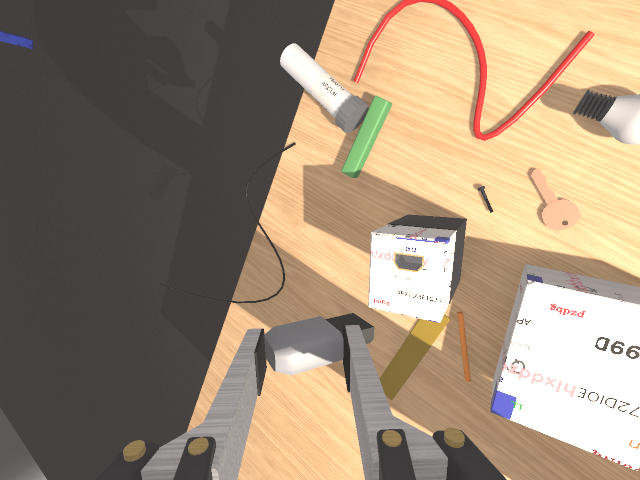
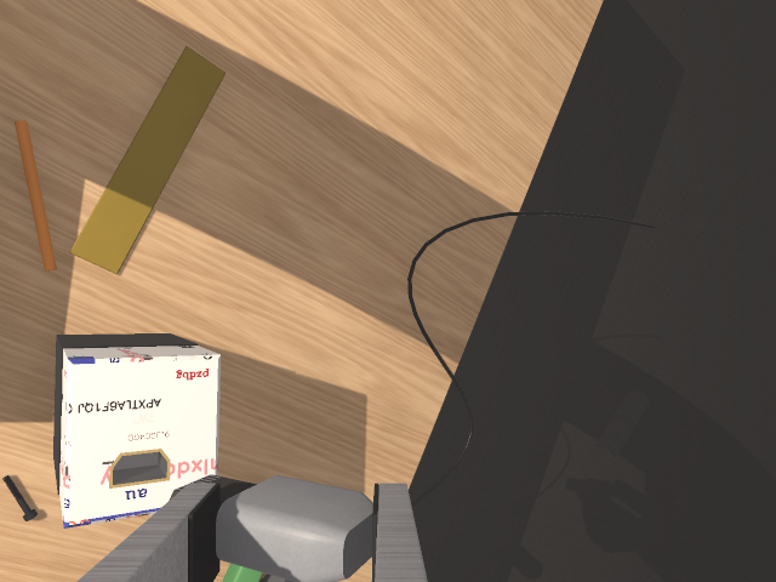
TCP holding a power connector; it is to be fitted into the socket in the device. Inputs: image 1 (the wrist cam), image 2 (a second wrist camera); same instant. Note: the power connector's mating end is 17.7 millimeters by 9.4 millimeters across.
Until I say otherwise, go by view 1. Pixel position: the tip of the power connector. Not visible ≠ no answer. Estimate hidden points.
(363,328)

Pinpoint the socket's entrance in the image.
(408,262)

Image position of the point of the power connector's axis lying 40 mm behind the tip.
(285,348)

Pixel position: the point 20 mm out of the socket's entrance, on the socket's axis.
(399,270)

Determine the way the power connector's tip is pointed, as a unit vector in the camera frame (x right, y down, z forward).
[0.89, -0.10, 0.44]

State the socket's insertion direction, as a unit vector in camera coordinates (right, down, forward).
[0.50, -0.20, 0.84]

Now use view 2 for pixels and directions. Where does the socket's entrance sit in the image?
(140,467)

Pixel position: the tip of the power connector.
(192,500)

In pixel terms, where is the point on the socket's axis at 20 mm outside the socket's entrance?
(150,484)

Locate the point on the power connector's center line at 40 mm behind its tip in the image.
(332,534)

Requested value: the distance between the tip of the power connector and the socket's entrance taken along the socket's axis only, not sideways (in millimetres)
78 mm

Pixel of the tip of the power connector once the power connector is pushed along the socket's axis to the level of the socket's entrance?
(141,430)

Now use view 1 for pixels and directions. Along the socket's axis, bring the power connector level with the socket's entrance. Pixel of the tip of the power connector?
(407,280)

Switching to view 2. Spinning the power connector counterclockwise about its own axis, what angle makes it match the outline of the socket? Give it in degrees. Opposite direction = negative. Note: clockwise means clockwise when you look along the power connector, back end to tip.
-2

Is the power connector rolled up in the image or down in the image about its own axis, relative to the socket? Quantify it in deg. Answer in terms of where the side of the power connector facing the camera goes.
down, 2°

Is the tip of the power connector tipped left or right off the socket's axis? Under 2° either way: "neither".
left

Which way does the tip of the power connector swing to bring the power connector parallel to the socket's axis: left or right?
right

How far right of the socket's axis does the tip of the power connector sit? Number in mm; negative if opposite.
0

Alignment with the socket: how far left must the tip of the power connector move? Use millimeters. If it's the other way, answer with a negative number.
0

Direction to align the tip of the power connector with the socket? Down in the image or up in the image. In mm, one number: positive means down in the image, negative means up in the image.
13

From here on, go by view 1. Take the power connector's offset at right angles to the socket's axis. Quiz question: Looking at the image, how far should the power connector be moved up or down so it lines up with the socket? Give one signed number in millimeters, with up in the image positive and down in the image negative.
+13 mm

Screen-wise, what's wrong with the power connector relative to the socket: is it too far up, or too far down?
It's too far down on the screen.

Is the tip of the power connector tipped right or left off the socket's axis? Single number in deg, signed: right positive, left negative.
33

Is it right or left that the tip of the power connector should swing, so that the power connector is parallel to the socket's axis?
left
